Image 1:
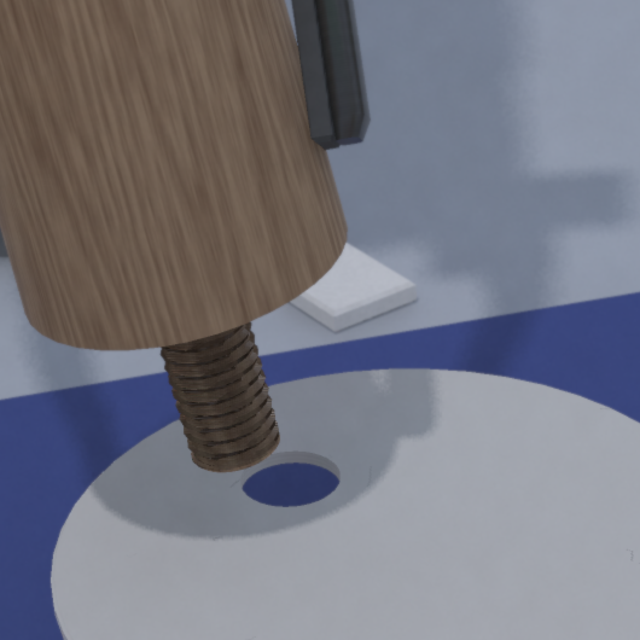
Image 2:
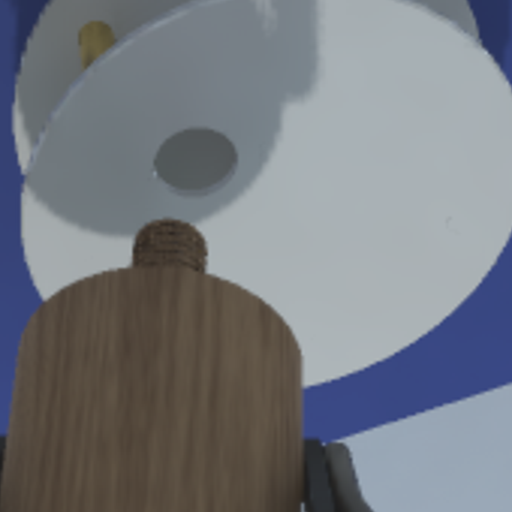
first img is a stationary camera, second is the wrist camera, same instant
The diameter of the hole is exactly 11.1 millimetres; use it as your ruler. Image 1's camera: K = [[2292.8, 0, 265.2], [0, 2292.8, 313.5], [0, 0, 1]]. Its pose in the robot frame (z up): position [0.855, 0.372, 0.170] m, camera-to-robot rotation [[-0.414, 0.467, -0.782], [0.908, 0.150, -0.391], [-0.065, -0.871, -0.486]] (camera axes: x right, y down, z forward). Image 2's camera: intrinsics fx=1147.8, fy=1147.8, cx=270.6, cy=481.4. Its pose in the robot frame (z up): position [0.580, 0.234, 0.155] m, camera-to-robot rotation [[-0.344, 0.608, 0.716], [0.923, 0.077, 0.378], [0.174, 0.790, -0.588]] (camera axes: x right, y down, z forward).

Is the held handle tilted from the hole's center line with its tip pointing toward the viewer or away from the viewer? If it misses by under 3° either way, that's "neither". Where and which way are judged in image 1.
neither
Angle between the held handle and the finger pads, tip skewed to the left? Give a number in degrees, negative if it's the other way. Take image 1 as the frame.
0
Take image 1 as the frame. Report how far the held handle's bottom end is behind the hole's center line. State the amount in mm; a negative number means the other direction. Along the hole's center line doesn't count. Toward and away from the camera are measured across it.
-5.8
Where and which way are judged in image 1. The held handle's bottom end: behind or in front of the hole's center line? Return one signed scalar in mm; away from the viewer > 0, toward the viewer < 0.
-5.8
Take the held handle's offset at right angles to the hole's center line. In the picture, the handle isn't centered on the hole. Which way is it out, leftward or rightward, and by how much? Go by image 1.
Leftward, 5.5 mm
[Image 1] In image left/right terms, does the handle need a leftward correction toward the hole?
No
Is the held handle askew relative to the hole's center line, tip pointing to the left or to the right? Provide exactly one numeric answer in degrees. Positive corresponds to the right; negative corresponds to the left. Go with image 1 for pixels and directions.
9
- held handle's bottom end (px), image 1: [236, 448]
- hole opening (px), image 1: [290, 478]
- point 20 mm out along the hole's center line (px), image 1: [279, 319]
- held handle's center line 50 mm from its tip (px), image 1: [114, 13]
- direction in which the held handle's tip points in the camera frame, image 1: [0.23, 0.86, 0.46]
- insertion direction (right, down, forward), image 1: [0.06, 0.87, 0.49]
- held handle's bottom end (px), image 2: [170, 246]
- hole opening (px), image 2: [196, 163]
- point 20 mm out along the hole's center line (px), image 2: [218, 267]
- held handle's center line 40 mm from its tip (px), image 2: [154, 491]
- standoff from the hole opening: 8.1 mm
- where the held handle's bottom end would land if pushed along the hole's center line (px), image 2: [163, 206]
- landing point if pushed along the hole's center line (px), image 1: [242, 511]
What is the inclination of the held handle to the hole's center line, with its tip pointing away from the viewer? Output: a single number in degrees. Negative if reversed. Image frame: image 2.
2
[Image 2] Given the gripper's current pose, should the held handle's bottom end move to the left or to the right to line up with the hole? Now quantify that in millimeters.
right, 5.4 mm
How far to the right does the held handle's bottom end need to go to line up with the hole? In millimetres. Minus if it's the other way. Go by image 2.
5.4
